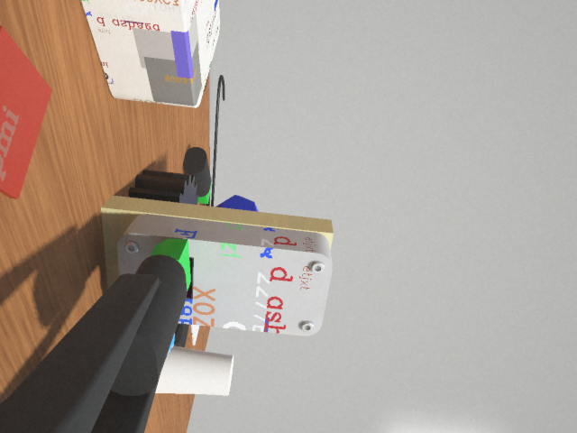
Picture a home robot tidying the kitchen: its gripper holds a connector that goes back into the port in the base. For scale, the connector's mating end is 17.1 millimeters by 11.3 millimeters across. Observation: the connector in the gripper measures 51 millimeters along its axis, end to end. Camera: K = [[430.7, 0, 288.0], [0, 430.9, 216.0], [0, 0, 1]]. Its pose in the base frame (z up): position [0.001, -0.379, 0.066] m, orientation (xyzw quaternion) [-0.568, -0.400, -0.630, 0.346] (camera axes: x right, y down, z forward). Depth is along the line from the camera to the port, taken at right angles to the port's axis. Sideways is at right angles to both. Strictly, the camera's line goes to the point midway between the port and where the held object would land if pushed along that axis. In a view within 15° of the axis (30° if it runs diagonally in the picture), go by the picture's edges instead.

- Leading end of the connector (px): (173, 259)
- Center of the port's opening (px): (175, 277)
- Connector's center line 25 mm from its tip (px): (154, 301)
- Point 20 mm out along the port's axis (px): (160, 312)
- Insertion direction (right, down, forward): [0.02, -0.44, 0.90]
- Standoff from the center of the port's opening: 1.9 mm
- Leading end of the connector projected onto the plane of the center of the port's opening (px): (175, 257)
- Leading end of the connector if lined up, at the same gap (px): (174, 280)

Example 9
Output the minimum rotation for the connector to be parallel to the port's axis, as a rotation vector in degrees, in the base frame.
[2, 0, 2]

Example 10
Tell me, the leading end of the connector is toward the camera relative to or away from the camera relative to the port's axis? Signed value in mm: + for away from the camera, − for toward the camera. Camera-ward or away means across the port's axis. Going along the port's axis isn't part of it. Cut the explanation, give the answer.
-8.1

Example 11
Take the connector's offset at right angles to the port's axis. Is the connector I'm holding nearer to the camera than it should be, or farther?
It's nearer than it should be.

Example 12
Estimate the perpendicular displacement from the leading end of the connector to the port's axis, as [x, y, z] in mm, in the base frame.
[8.7, 0.0, 0.3]

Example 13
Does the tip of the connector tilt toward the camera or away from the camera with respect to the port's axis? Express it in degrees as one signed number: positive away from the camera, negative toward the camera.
2

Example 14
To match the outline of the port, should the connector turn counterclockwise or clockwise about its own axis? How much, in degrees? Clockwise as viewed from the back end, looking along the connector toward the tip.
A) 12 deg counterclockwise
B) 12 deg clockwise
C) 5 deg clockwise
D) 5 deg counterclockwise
C

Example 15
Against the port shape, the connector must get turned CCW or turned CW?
CW

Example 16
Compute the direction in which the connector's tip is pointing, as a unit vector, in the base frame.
[0.03, 1.00, -0.03]
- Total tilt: 2 deg
